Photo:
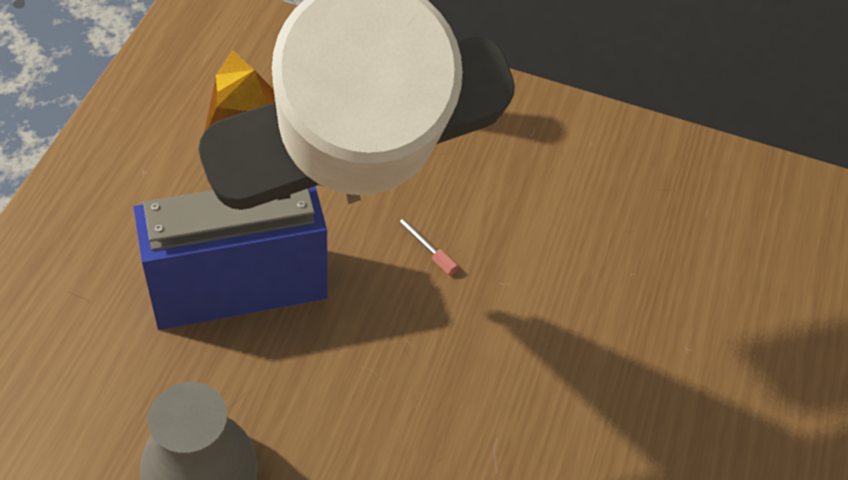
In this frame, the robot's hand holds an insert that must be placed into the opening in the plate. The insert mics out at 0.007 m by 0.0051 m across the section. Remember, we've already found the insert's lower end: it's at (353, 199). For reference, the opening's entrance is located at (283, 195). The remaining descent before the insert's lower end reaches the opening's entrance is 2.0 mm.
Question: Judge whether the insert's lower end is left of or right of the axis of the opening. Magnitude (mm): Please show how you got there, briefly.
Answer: Tip at (353, 199), opening at (283, 195)
Gap along the axis ≈ 2.0 mm
Pushed straight in, it lands at (353, 201)
Its miss has a component of 69.5 px right
Scale that way ≈ 1.94 px/mm
Offset = 69.5 / 1.94 = 35.8 mm
Answer: right, 35.8 mm
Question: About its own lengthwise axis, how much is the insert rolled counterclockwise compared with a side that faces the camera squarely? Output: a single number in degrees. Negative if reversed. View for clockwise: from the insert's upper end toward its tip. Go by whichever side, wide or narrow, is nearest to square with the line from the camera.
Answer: 9
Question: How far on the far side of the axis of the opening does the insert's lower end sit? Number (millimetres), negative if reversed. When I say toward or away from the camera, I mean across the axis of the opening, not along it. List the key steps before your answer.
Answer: Tip at (353, 199), opening at (283, 195)
Gap along the axis ≈ 2.0 mm
Pushed straight in, it lands at (353, 201)
Its miss has a component of 6.5 px toward the camera
Scale that way ≈ 1.53 px/mm
Offset = 6.5 / 1.53 = 4.2 mm
Answer: -4.2
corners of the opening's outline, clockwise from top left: (275, 192), (289, 190), (291, 198), (277, 200)
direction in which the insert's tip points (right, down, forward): [0.06, 0.51, 0.86]
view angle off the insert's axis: 34°
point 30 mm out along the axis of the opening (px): (281, 158)
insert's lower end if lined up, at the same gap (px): (283, 192)
